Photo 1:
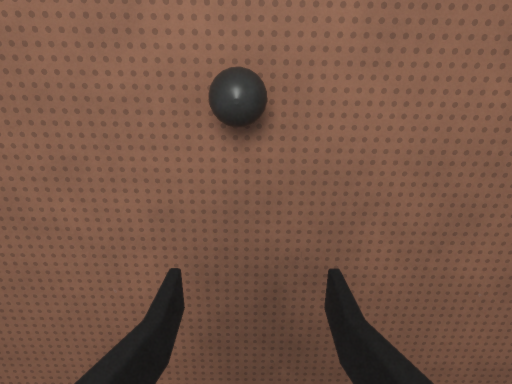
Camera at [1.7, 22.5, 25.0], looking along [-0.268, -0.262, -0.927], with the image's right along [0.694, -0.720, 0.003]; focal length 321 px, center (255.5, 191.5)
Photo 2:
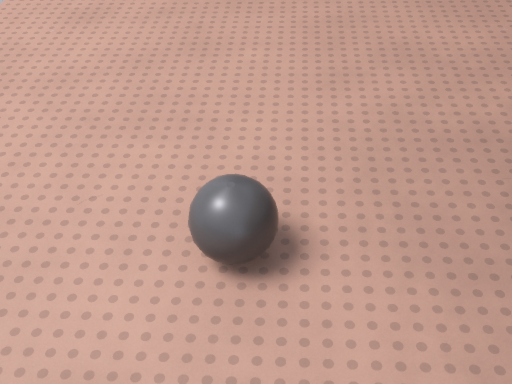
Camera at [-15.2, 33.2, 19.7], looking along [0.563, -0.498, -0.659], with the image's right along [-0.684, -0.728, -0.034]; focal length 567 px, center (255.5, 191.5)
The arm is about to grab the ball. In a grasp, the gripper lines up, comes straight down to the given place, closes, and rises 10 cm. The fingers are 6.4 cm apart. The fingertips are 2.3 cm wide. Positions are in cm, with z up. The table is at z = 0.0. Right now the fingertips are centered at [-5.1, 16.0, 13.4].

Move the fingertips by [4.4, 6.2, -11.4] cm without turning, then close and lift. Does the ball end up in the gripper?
Yes.
